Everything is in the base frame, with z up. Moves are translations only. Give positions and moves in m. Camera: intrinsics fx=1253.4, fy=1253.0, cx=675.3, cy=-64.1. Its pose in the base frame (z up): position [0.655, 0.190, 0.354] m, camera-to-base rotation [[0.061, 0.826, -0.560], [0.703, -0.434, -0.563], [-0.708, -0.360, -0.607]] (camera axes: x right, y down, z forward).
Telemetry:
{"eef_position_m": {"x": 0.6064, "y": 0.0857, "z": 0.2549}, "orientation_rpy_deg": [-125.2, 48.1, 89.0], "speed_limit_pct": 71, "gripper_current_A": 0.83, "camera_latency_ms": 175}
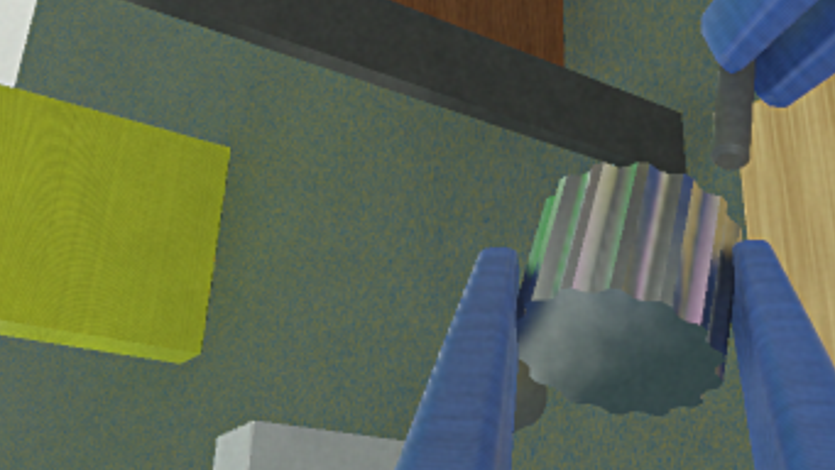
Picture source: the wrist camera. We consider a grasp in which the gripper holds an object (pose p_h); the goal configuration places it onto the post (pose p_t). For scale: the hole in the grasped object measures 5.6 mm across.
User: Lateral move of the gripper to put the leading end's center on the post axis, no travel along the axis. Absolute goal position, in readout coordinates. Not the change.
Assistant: {"x": 0.6092, "y": 0.0893, "z": 0.2449}
